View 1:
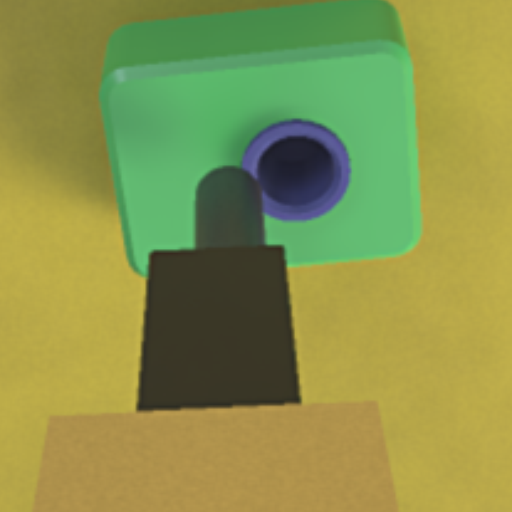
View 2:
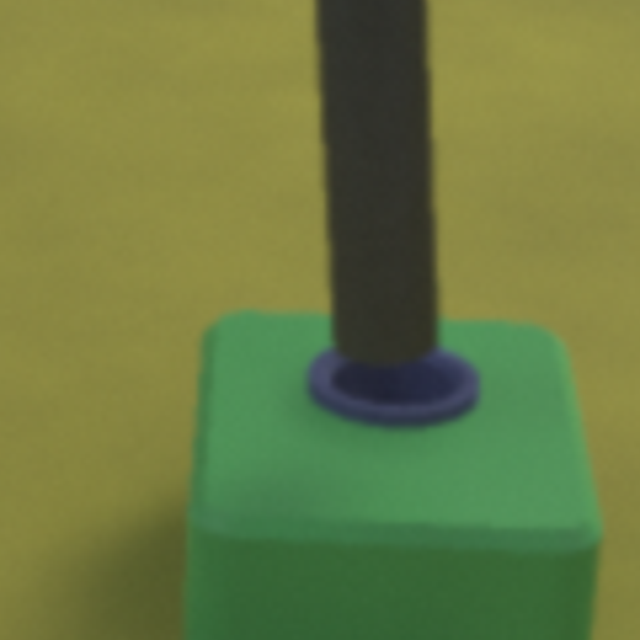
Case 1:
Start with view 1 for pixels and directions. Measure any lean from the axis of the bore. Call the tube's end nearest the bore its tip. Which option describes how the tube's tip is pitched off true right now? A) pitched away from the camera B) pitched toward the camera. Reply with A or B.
A
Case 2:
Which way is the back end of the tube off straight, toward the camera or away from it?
Toward the camera, by 6°.
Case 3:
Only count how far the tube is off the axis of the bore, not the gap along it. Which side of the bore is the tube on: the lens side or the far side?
the lens side
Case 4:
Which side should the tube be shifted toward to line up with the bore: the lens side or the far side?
the far side
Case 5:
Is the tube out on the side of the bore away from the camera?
No
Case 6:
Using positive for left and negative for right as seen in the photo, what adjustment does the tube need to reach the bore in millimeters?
-9.6 mm
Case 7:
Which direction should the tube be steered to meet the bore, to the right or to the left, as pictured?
It should be steered to the right.
